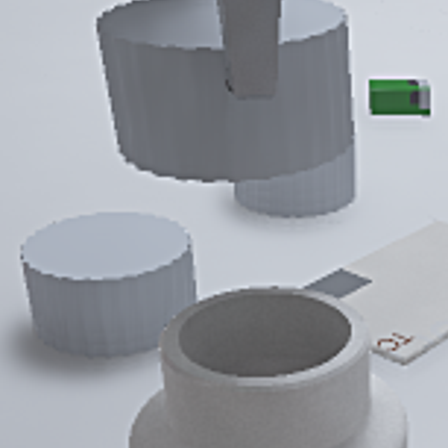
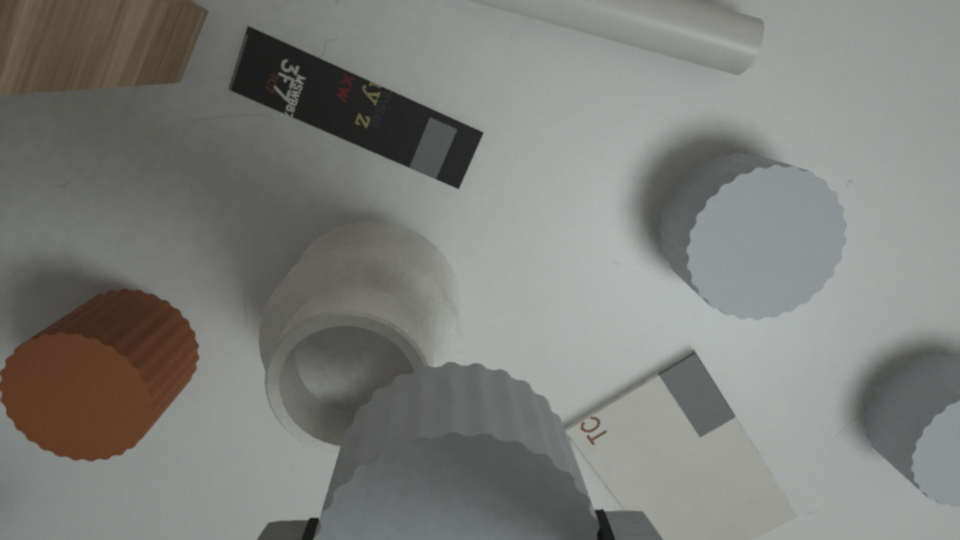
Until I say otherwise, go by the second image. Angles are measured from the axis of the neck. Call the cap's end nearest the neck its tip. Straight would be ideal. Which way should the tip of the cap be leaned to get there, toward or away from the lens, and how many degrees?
Toward the lens, 3°
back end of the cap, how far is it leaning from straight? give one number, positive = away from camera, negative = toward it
-3°
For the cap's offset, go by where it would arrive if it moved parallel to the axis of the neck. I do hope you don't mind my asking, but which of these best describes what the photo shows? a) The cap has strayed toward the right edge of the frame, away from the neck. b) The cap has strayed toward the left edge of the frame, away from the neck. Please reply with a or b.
a
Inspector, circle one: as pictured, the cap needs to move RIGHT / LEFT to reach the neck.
Left
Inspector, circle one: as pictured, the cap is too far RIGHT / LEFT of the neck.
Right
